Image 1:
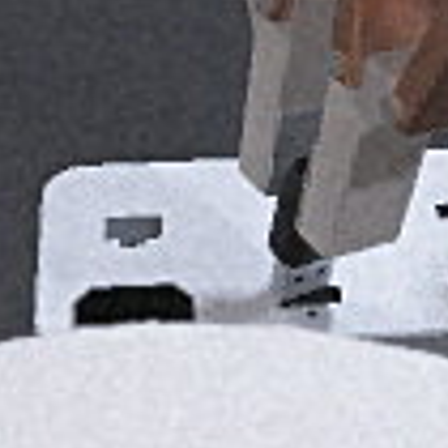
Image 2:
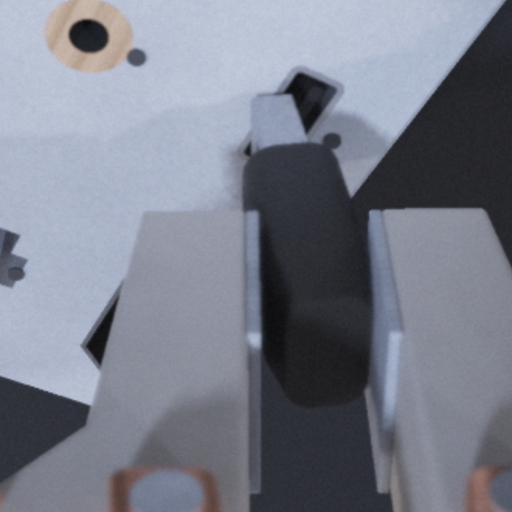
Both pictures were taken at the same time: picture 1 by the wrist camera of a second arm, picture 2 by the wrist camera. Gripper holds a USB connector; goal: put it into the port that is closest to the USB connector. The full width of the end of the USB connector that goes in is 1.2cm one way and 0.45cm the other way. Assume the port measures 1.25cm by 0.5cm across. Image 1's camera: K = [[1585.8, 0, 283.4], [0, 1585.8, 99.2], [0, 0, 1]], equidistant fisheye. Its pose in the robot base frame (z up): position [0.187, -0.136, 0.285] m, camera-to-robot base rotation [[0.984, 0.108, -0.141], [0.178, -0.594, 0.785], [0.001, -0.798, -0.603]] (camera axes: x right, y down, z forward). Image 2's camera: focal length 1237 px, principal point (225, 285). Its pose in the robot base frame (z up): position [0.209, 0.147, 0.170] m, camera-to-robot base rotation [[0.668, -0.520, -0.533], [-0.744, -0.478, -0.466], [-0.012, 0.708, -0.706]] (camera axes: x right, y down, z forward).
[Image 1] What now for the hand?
Swing the USB connector's back end 9° to the left and 3° further from the camera, pivoting on its tip. Roll it 28° clockwise, as seen from its back end. Move the USB connector 2.2 mm to the right and 0.8 mm nearer to the camera. Then slide it straight in.
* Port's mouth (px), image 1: (310, 296)
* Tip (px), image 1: (299, 286)
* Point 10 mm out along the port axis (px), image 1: (310, 259)
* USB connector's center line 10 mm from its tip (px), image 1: (307, 252)
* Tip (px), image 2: (271, 143)
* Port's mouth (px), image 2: (289, 121)
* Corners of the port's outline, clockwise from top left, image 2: (298, 69), (339, 88), (281, 170), (241, 153)
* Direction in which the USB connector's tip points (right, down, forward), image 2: [-0.12, -0.63, 0.76]
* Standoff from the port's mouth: 1.9 mm
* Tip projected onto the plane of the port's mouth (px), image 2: (271, 132)
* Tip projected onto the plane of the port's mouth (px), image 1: (299, 293)
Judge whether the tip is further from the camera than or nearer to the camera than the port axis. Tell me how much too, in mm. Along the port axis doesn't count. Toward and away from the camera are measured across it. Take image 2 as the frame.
1.3 mm further
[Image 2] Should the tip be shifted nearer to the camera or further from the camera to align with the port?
Nearer
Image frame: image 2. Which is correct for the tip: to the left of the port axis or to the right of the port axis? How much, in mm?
2.0 mm left
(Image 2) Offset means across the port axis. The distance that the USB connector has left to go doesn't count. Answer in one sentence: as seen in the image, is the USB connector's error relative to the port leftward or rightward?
Its error is leftward.
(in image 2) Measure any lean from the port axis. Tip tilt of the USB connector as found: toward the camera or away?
As found, the tip is tilted 5° away from the camera.
